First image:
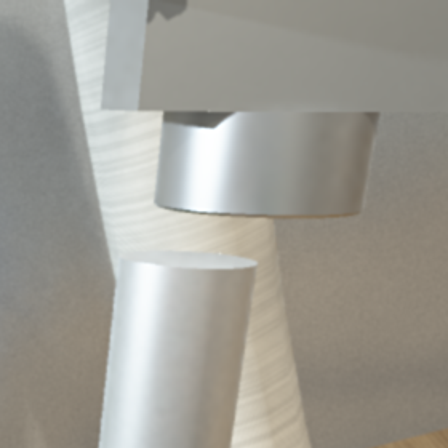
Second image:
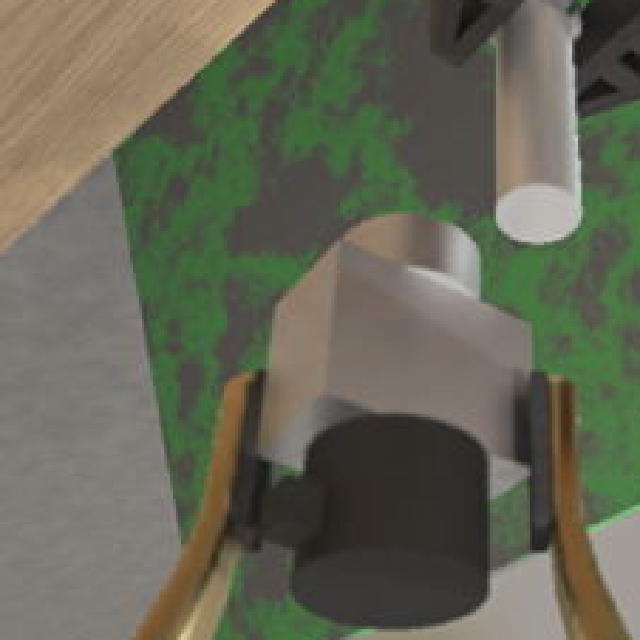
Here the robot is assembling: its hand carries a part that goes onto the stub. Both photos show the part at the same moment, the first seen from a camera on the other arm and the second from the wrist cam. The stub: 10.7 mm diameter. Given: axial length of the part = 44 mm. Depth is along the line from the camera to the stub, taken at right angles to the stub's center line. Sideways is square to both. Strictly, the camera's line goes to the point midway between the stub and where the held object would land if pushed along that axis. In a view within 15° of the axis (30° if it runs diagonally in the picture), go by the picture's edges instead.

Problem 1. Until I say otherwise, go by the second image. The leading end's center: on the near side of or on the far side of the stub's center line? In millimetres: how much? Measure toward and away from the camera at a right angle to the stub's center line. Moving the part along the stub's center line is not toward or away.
far side, 6 mm

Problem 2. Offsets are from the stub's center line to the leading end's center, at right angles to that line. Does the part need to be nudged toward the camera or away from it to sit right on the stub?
Toward it

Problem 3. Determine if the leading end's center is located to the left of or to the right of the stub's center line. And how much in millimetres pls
left, 16 mm
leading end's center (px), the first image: [254, 208]
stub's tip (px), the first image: [187, 259]
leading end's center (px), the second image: [408, 260]
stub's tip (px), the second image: [538, 214]
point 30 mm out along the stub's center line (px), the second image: [543, 420]
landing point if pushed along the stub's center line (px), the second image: [409, 242]
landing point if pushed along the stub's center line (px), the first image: [250, 240]
